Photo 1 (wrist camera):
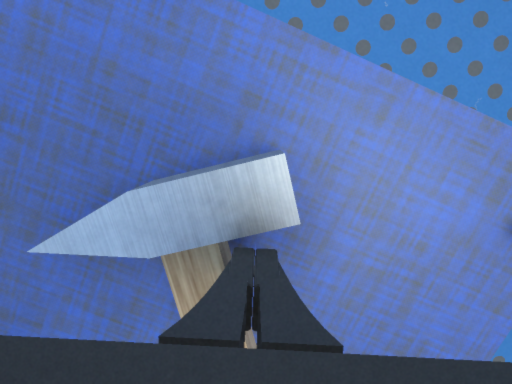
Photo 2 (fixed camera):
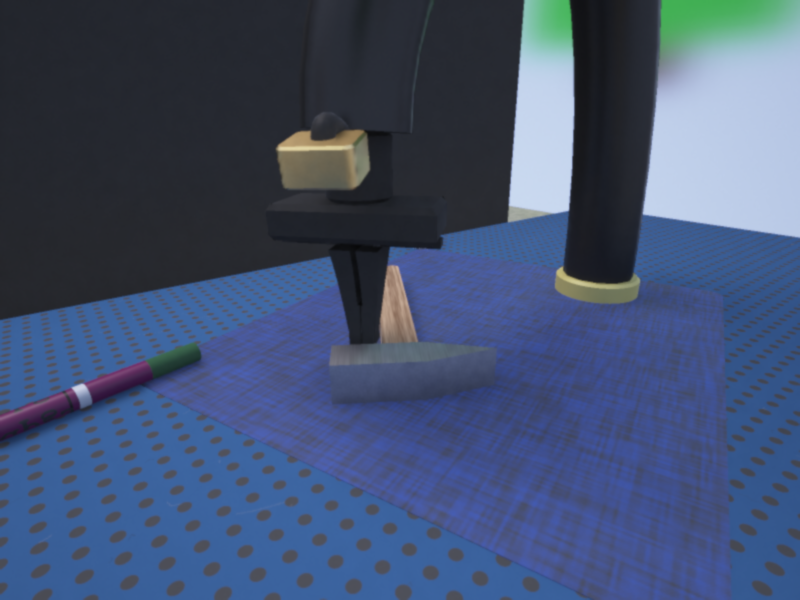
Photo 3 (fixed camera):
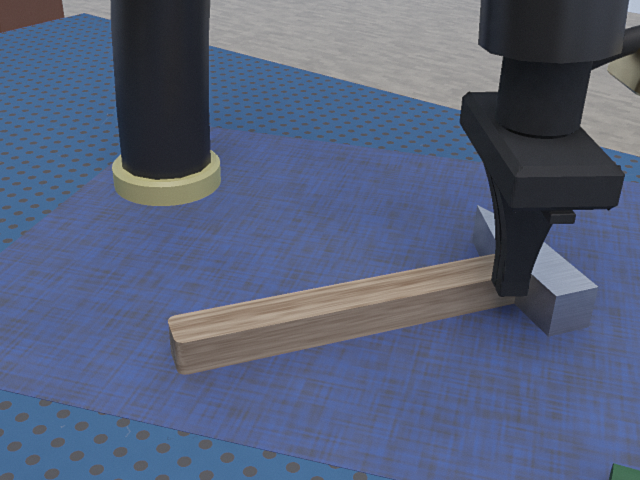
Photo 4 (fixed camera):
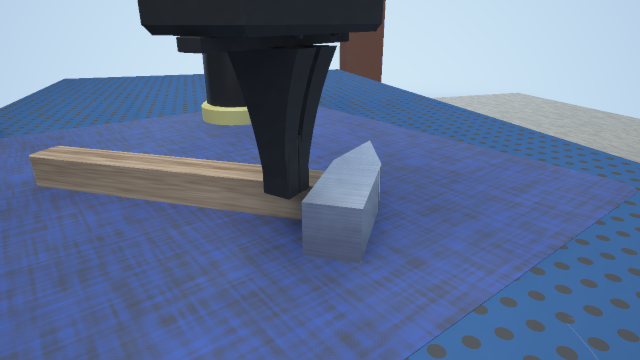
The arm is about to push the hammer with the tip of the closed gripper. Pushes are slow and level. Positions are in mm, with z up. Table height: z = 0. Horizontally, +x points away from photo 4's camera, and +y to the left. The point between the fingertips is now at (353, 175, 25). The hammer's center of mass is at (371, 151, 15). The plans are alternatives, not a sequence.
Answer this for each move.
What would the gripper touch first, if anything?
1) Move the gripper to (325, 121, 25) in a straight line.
The hammer
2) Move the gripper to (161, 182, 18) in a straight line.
The hammer
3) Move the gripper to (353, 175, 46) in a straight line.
Nothing
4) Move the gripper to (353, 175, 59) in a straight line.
Nothing
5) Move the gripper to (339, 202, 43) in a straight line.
Nothing
